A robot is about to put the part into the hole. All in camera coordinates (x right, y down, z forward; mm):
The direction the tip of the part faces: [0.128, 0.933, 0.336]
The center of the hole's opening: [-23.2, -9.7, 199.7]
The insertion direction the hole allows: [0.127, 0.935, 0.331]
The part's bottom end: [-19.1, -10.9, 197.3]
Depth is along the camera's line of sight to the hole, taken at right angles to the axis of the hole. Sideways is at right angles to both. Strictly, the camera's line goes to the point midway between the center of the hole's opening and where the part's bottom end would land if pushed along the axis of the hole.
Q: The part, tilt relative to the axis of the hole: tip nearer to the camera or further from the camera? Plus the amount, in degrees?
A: 0°
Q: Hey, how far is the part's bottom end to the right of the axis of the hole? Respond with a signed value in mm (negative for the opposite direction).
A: +4.0
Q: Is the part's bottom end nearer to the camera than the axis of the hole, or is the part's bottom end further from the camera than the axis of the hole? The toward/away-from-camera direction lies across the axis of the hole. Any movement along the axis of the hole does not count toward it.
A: Nearer
